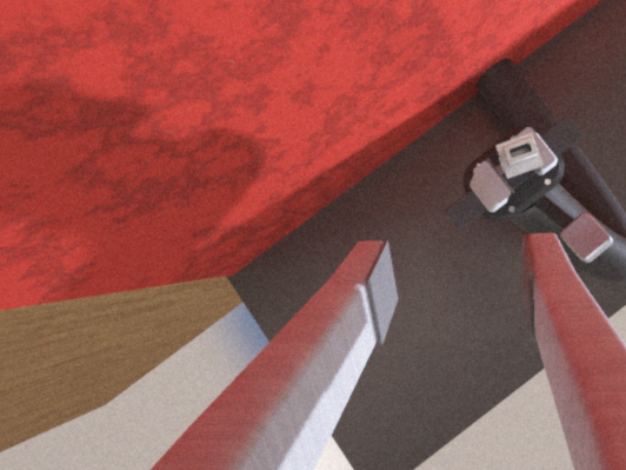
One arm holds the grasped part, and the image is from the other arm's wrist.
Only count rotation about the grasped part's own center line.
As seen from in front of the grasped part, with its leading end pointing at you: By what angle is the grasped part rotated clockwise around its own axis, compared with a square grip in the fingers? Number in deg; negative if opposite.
18.0
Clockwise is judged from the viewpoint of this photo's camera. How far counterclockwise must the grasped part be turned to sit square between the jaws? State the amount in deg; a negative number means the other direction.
18.0
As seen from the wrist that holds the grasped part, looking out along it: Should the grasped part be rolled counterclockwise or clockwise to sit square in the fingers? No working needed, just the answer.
clockwise
